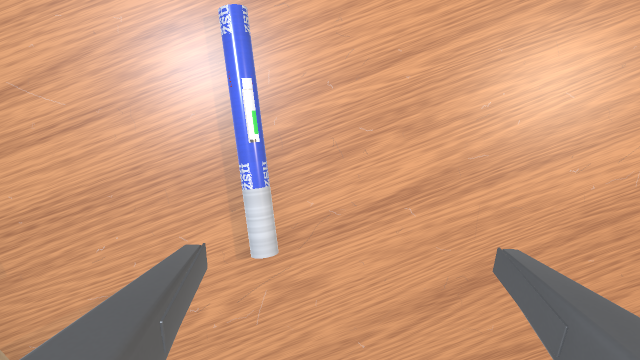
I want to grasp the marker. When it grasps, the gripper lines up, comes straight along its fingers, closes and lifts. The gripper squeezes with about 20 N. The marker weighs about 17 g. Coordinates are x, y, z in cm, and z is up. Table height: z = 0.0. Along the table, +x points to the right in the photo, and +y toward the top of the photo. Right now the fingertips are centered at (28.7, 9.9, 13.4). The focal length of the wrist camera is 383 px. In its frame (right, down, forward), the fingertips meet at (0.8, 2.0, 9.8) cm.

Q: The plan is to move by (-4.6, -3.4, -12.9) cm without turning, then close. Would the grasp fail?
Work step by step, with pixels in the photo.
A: Open fingertips: (191, 249) and (315, 250)
Their height above the table: 0.4 cm
Way in: clear.
The fingers overlap it by 1.2 cm from their tips.
Width at the pads: 1.6 cm
Once gripped, the pads press on it head-on.
Weight: about 17 g
Center of mass: (249, 136)
The pads can hold that.
Answer: No
